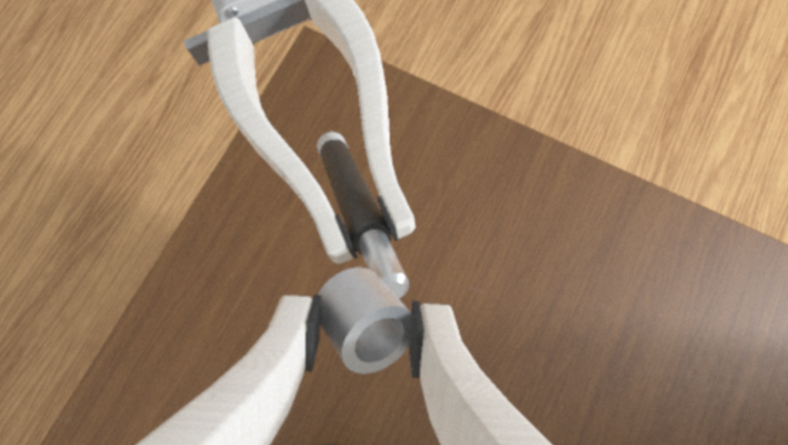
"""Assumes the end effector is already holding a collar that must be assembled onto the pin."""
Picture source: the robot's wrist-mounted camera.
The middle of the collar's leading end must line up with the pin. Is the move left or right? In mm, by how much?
right, 13.6 mm

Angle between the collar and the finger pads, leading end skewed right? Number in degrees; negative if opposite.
-29

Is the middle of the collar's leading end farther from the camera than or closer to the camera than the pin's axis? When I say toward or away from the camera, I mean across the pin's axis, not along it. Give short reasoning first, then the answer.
Leading end at (348, 299), pin at (394, 290)
Gap along the axis ≈ 24.5 mm
Pushed straight on, it lands at (334, 251)
Its miss has a component of 57.7 px closer to the camera
Scale that way ≈ 2.5 px/mm
Offset = 57.7 / 2.5 = 23.1 mm
So: closer

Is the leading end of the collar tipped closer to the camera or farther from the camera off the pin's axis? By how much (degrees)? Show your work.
If it were straight, the collar would be seen about 39° from end-on
It's seen about 44° from end-on
Its tail end leans 44 - 39 = 5° farther from the camera, so its leading end points closer to the camera
So: closer, 5°

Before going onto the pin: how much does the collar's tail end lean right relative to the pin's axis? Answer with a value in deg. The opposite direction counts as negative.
+14

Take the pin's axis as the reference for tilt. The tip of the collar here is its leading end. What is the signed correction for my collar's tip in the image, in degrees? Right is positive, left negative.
14°
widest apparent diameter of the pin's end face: 22 px
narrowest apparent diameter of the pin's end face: 17 px
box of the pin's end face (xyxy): [383, 281, 405, 299]
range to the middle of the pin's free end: 16.7 cm
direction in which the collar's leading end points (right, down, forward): [-0.46, -0.46, 0.76]
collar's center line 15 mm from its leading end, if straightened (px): (359, 336)
